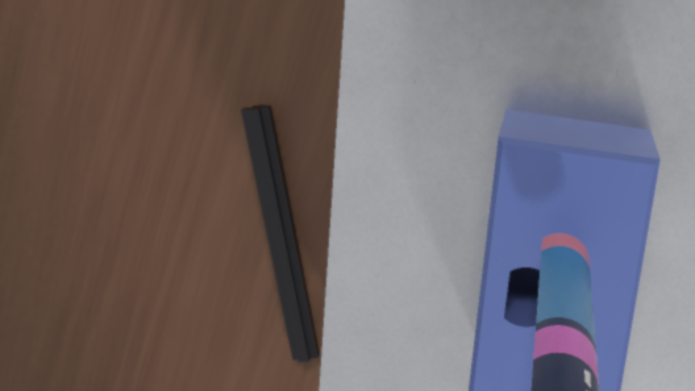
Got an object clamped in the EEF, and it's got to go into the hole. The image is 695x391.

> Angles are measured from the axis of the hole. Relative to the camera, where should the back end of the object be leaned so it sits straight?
Away from the camera
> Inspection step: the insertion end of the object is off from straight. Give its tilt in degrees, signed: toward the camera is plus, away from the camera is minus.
-2°
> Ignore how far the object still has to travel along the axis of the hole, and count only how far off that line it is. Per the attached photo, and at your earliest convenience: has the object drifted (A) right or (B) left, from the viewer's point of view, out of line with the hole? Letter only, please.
A
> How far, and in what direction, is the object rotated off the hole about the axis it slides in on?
8 degrees counterclockwise
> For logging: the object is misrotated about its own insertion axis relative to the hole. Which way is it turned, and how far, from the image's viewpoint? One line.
counterclockwise 8 degrees
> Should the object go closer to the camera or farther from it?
Farther
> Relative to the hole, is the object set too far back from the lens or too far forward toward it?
Too far forward toward the lens, 10.7 mm.
